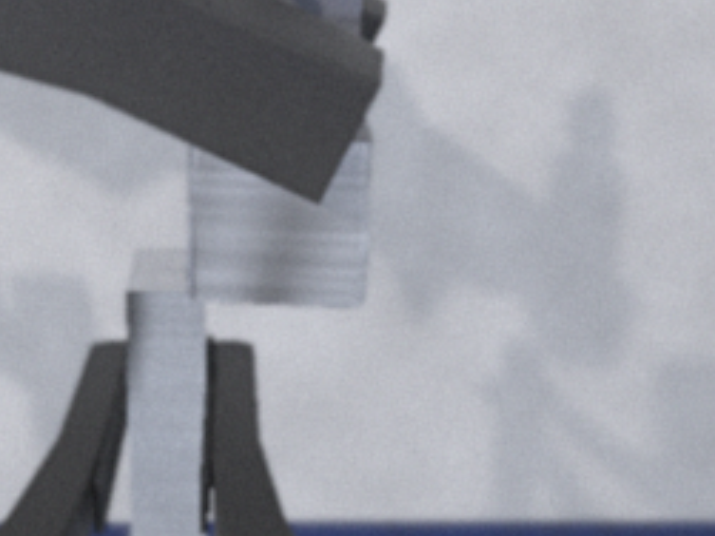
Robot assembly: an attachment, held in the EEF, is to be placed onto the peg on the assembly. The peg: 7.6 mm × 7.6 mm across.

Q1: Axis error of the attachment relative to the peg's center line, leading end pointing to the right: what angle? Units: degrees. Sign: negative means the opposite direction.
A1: -1
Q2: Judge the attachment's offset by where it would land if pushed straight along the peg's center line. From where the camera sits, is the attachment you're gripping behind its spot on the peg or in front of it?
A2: In front
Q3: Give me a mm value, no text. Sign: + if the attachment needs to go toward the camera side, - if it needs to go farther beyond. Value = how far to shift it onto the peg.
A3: -2.3
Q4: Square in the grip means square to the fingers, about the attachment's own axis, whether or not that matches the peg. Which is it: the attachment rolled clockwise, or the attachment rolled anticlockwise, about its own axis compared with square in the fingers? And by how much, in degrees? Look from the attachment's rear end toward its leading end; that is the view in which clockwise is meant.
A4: 10 deg anticlockwise
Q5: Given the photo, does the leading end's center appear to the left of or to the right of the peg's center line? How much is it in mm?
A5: 10.5 mm right
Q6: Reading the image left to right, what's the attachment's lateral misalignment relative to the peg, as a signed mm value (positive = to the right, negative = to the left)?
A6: +10.5 mm
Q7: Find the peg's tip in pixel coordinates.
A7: [167, 269]
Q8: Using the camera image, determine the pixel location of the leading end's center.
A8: [273, 257]
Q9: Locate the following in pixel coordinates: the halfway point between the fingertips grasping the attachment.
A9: [358, 85]
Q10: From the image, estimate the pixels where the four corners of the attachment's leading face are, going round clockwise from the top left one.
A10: [199, 214], [347, 219], [366, 311], [184, 303]
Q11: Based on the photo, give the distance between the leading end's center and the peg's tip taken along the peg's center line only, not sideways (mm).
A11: 2.5
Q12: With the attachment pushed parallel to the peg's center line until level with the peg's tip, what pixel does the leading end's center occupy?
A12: [273, 281]
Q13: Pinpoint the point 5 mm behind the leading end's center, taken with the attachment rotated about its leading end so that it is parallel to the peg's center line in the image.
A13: [274, 209]
